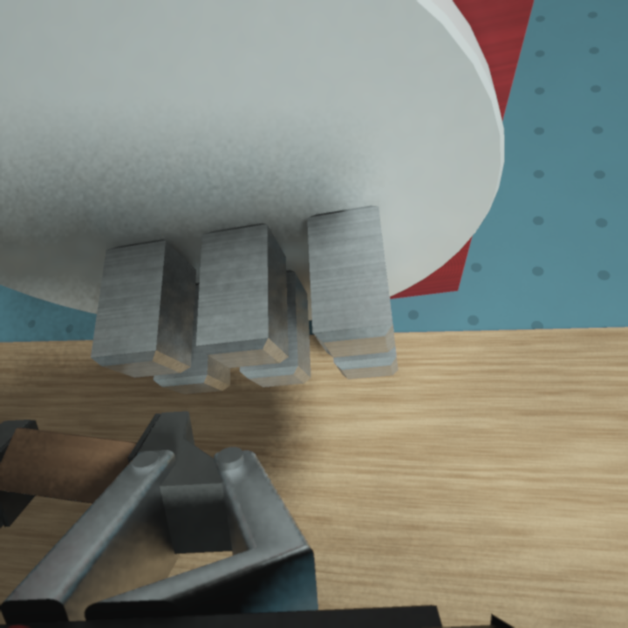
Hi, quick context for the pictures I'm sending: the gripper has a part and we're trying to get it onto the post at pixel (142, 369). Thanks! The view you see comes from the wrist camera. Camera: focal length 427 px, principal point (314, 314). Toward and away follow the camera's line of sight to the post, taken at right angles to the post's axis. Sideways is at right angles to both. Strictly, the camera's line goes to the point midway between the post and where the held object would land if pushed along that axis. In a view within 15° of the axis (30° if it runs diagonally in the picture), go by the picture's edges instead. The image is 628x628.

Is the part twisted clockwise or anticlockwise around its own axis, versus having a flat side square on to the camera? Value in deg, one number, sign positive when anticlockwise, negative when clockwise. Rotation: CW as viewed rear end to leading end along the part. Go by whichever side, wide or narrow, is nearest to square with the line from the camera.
28
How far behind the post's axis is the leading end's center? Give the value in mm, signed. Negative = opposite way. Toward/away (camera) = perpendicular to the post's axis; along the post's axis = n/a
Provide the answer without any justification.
-8.1
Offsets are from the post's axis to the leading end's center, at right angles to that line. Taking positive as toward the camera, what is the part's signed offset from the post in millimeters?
+8.1 mm
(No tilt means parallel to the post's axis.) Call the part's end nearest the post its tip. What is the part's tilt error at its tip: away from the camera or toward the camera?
The tip is off by 3° away from the camera.
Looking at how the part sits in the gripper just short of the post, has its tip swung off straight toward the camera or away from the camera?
Its tip has swung 3° away from the camera.
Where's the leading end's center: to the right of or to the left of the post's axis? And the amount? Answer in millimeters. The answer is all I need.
left, 6.9 mm
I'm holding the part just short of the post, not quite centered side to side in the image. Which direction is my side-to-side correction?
Rightward.
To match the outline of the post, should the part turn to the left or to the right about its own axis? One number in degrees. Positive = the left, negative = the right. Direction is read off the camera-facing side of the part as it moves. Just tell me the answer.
10
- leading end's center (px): (103, 446)
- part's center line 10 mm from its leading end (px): (87, 493)
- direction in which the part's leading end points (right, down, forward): [0.12, -0.88, 0.46]
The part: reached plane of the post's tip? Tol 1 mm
no
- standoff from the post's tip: 20.3 mm
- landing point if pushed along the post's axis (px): (114, 360)
